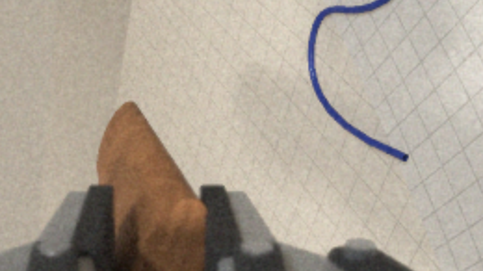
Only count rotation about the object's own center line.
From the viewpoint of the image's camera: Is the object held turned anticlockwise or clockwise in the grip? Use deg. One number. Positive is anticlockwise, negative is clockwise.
-20
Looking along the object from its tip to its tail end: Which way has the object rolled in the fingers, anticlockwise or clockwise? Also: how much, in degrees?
anticlockwise, 20 deg
